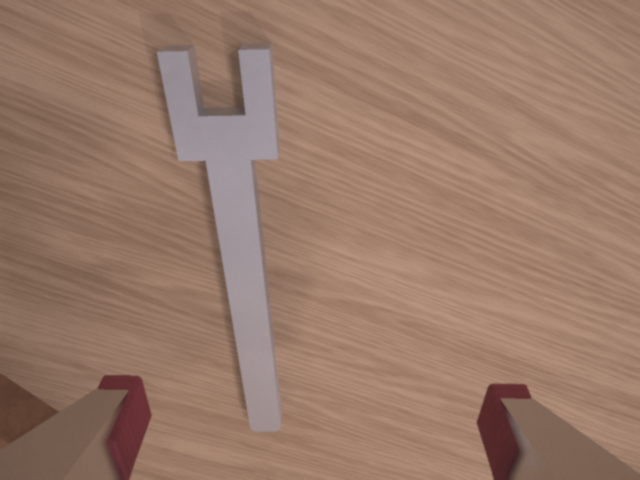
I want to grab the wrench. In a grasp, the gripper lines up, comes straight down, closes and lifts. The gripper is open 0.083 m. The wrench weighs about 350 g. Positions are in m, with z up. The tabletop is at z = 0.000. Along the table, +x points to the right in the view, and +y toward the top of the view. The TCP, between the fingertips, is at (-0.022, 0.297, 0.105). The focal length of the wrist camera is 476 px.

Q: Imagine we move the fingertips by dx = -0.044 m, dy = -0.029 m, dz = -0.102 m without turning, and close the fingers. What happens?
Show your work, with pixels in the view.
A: Open fingertips: (135, 256) and (314, 260)
Their height above the table: 0.003 m
Way in: clear.
The fingers overlap it by 0.007 m from their tips.
Width at the pads: 0.017 m
Once gripped, the pads press on it head-on.
Weight: about 350 g
Center of mass: (245, 267), 0.004 m horizontally from the middle of where it's gripped
The pads can hold that.
Answer: It's held firmly, and lifts cleanly.

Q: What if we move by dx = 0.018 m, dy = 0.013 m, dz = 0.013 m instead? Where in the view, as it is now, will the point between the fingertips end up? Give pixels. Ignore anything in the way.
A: (398, 412)

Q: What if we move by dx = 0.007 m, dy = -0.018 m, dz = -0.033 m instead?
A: (336, 351)

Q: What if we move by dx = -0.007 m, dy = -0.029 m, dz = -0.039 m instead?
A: (298, 360)
